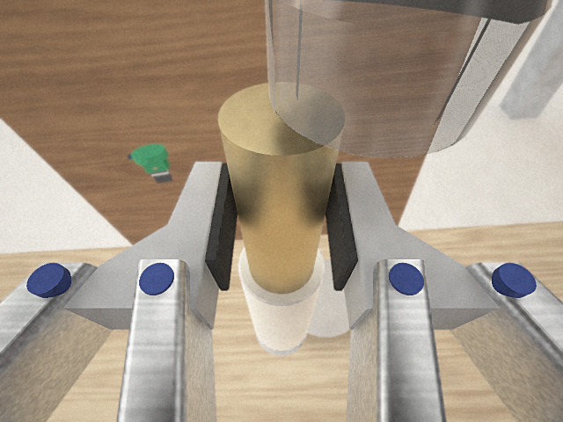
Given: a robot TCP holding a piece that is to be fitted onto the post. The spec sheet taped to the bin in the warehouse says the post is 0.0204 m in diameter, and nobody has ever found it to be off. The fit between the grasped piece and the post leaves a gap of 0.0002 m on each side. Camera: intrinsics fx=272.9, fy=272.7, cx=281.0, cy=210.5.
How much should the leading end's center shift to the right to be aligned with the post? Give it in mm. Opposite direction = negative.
-13

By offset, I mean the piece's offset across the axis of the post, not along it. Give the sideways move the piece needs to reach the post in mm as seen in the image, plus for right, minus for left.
-13 mm
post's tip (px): [281, 113]
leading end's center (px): [367, 93]
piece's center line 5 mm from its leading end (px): [376, 56]
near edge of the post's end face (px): [269, 154]
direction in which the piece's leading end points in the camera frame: [0.00, 0.61, 0.79]
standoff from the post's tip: 4 mm
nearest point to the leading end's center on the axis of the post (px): [281, 87]
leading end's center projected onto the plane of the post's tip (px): [360, 119]
